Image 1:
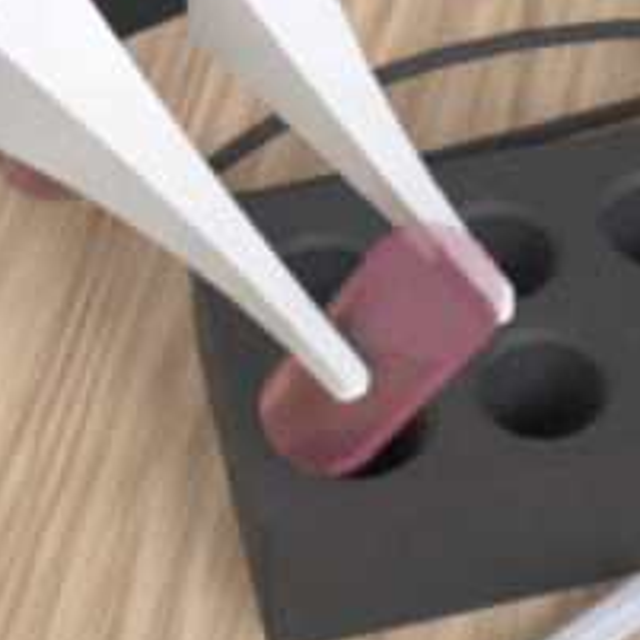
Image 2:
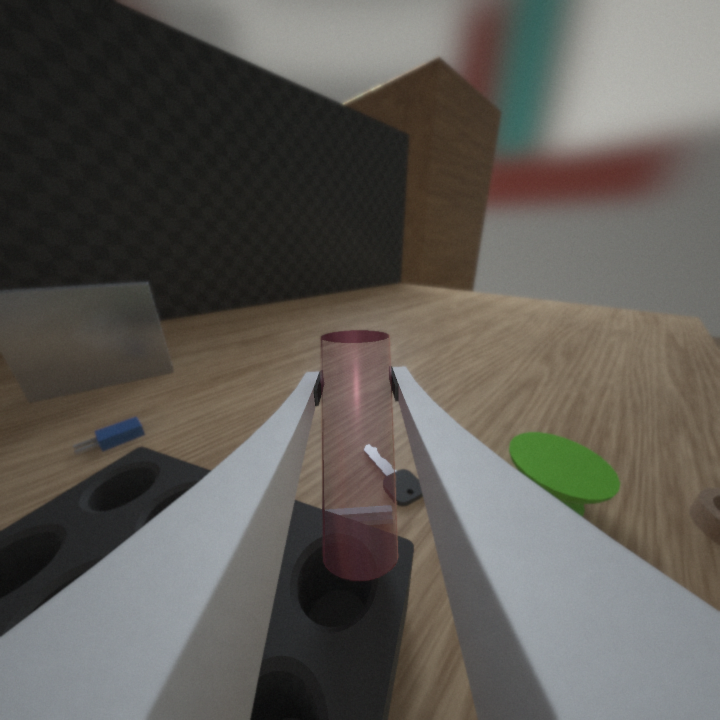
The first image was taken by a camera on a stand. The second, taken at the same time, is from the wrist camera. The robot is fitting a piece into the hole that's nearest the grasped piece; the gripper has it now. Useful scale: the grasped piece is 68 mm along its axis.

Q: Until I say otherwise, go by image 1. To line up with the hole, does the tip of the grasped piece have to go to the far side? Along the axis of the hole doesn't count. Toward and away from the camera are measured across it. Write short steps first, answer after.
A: Image 1: lower end at (322, 412), hole at (361, 420)
Image 2: lower end at (360, 557), hole at (334, 575)
Let g be the gap along the axis, d the offset away from image 1's camera, and s the offset to the right in image 1
s ≈ -6.9 mm
In image 1 it looks 1.7 mm out along the axis: 0.64 g + 0.77 d + 0.01 s = 1.7
In image 2 it looks 3.3 mm out along the axis: 0.49 g - 0.67 d + 0.56 s = 3.3
Solving: g = 8.3 mm, d = -4.6 mm
So: Yes

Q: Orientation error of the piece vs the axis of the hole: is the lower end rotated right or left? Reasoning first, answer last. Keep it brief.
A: Lower end at (322, 412)
50 mm back along its center line: (401, 326)
If it were straight, that would be at (314, 215)
The difference has a component of 82.1 px right
At about 6.07 px/mm, that's 82.1 / 6.07 = 13.5 mm
Its back end leans asin(13.5 / 50) = 16° that way, so its lower end points left
So: Left

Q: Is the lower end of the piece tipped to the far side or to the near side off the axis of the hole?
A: Far side
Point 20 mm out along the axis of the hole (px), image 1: (359, 345)
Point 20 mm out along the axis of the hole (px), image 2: (331, 533)
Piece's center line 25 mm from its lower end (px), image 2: (358, 472)
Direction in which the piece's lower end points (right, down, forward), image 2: [0.03, 0.99, -0.10]
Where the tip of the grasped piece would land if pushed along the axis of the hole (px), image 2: (360, 574)
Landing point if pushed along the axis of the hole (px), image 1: (323, 443)
